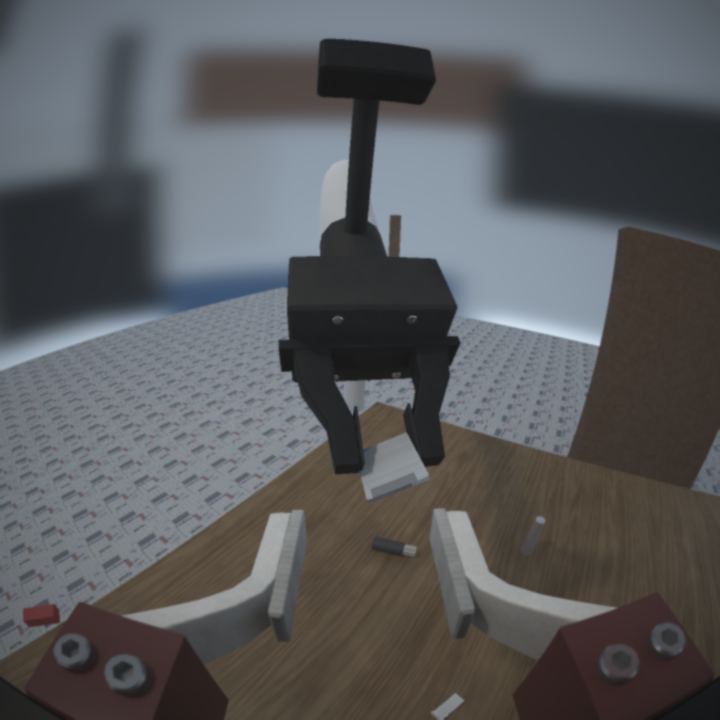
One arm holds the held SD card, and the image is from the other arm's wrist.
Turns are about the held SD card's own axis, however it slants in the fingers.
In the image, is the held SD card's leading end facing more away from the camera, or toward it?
Toward
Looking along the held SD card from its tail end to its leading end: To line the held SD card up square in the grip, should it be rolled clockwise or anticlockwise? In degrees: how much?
Anticlockwise, 21°
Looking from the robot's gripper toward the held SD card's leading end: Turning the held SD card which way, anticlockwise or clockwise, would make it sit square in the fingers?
Anticlockwise
